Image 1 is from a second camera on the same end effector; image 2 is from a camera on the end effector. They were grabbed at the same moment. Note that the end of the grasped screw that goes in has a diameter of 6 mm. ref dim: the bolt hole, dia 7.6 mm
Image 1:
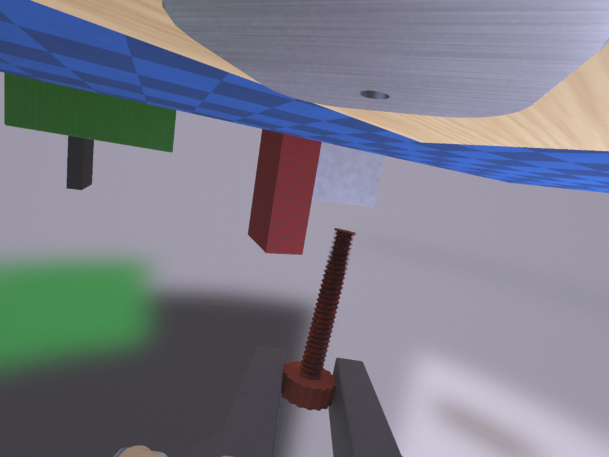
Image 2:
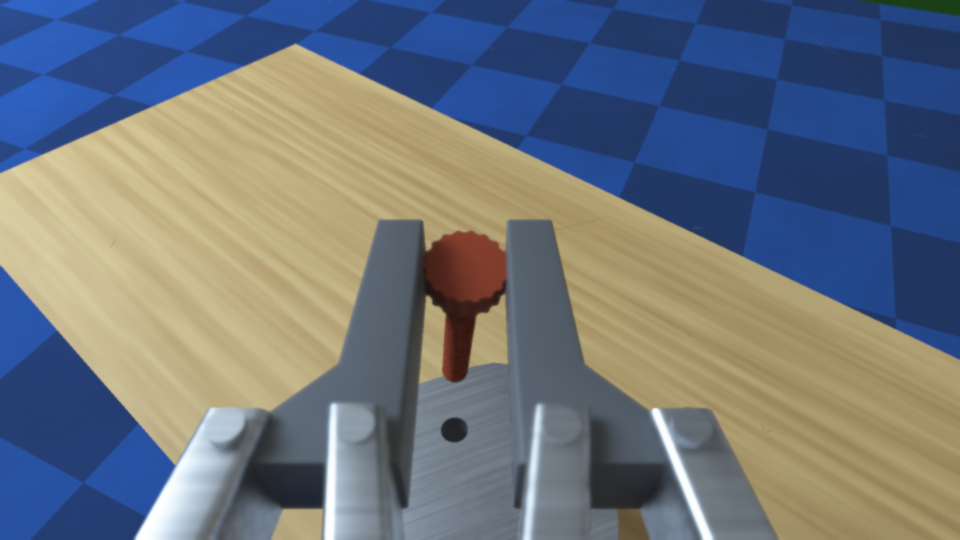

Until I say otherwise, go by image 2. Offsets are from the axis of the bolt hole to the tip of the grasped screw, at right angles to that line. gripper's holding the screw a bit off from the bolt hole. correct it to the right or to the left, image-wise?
to the left

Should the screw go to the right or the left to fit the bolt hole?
It should go to the left.

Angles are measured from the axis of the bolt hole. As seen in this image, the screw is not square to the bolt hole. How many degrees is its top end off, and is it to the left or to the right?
4 degrees, to the right

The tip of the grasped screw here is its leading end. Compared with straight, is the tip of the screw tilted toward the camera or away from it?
The tip is tilted 10° away from the camera.

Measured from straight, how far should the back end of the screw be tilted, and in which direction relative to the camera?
10°, away from the camera

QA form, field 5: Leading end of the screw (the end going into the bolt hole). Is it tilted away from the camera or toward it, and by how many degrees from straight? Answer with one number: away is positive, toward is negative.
10°

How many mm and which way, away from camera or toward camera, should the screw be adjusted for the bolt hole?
4.0 mm away from the camera.

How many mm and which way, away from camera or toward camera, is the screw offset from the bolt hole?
4.0 mm toward the camera.
